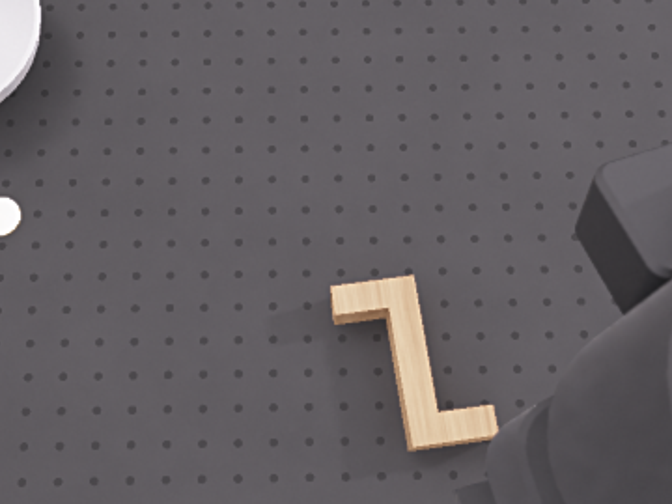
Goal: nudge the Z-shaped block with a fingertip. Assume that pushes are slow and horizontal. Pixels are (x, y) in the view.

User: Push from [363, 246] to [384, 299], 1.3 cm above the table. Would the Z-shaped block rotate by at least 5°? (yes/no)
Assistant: no
